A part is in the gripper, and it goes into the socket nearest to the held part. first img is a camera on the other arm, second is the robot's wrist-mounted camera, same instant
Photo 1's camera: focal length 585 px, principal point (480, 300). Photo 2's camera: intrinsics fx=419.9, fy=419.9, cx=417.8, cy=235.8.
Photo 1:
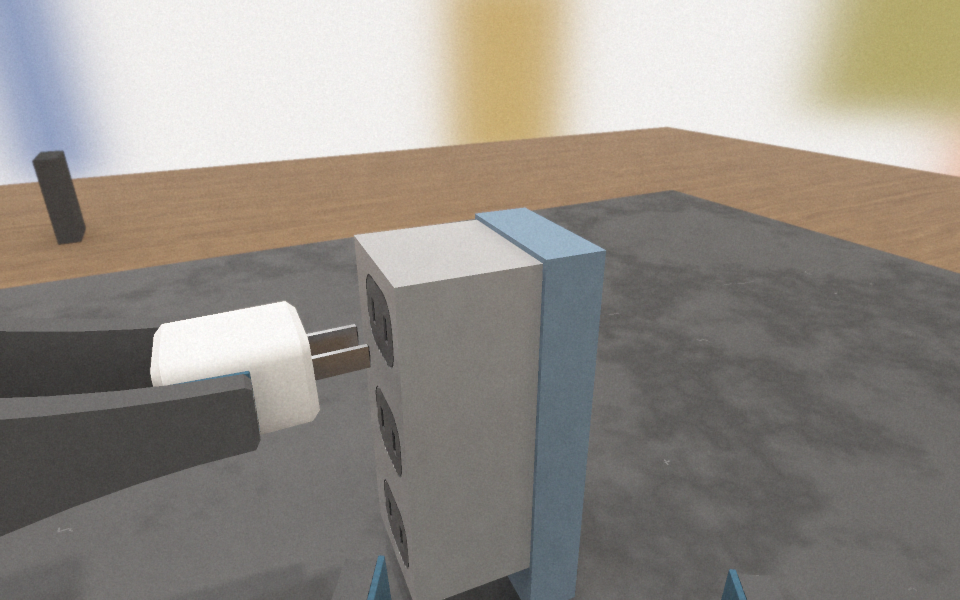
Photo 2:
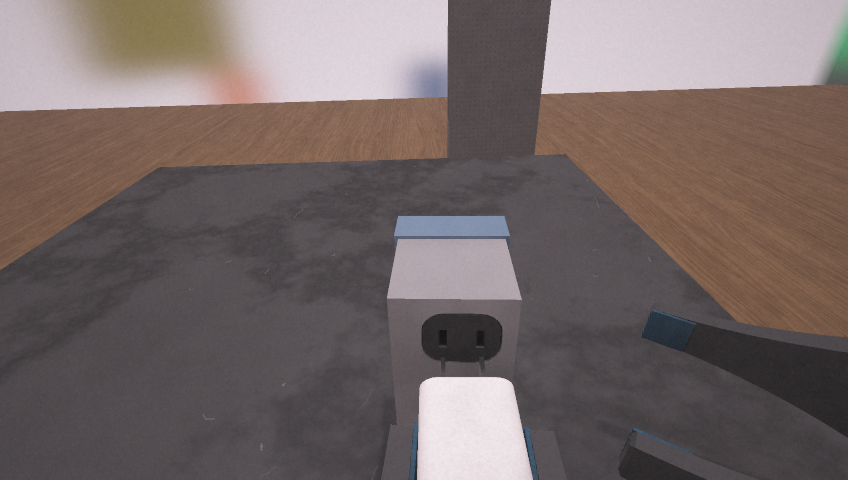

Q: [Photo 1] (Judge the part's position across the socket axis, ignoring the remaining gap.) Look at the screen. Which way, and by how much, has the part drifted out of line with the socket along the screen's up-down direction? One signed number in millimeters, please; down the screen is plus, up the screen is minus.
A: +6 mm
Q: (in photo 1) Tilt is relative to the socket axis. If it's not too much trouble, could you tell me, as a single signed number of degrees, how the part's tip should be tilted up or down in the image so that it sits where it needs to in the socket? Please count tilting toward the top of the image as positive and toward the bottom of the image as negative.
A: -2°
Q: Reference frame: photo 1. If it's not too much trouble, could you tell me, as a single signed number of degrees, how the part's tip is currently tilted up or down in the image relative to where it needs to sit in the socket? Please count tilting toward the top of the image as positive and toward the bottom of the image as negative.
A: +2°
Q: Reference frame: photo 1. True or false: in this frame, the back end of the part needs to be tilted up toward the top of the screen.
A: True
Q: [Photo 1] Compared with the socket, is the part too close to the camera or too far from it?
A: Too far
